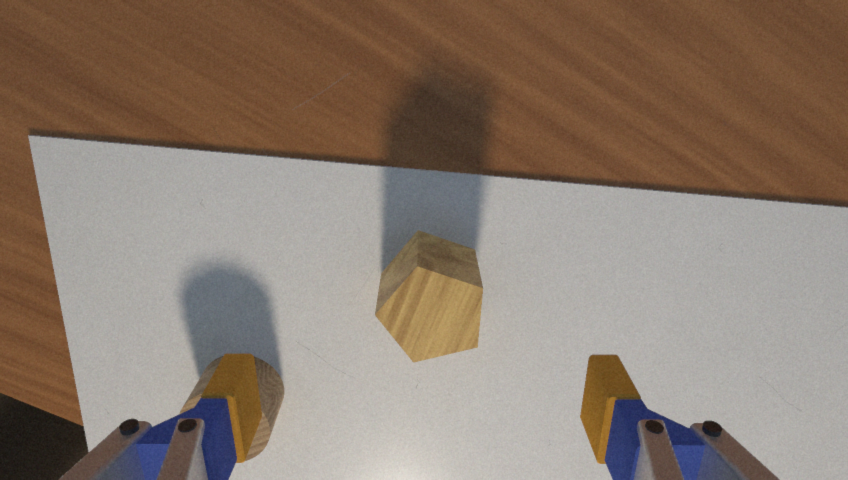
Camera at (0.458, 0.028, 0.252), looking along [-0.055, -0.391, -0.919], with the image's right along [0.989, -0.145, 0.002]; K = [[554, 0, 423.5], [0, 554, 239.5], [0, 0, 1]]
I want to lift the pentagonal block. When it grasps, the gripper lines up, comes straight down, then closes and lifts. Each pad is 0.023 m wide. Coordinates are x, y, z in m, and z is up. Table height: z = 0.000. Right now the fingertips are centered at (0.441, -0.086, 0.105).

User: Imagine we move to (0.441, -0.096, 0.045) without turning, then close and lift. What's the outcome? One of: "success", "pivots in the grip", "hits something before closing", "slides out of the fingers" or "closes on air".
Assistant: closes on air

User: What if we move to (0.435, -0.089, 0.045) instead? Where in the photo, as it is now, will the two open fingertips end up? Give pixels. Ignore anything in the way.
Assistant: (285, 306) and (533, 306)

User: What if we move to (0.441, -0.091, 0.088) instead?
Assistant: (276, 368) and (572, 369)
